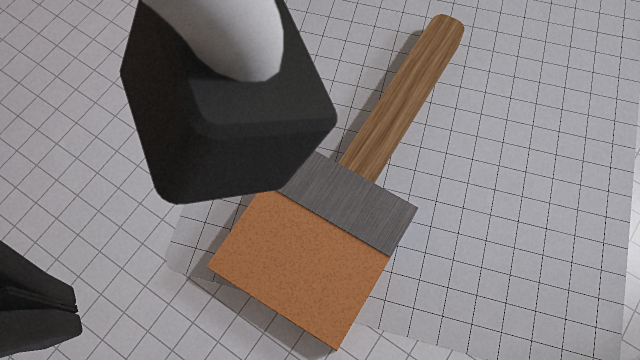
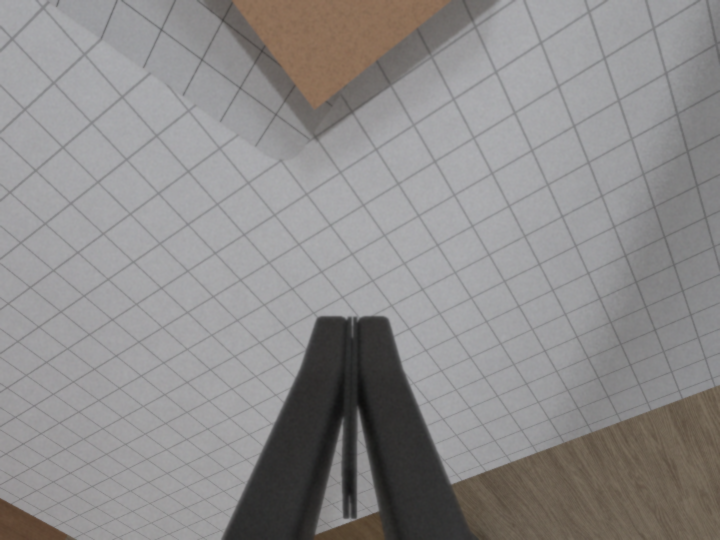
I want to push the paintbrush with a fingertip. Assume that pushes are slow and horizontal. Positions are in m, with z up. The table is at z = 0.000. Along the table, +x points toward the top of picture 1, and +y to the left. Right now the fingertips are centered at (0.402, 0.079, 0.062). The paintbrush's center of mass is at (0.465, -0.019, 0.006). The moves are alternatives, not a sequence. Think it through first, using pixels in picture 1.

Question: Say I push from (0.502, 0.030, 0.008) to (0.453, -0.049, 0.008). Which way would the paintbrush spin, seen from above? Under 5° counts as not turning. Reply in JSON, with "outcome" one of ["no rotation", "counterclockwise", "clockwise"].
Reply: Center of mass: (346, 189)
Path: (245, 119) to (412, 212)
Looking along the push, its line passes 0.006 m left of the center of mass.
Pushing on the left turns it clockwise.
Answer: {"outcome": "clockwise"}

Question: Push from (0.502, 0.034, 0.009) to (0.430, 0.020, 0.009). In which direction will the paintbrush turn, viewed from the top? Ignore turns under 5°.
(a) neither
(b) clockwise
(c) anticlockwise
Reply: Center of mass: (346, 189)
Path: (236, 119) to (258, 264)
Looking along the push, its line passes 0.046 m right of the center of mass.
Pushing on the right turns it counterclockwise.
Answer: c

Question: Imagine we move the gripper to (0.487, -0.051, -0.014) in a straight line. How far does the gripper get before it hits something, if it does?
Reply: Path of the gripper's tip: (56, 316) to (405, 162)
Height above the table: 0.062 m to -0.014 m
After 0.112 m, a finger hits the paintbrush at (306, 208).
Answer: About 0.112 m
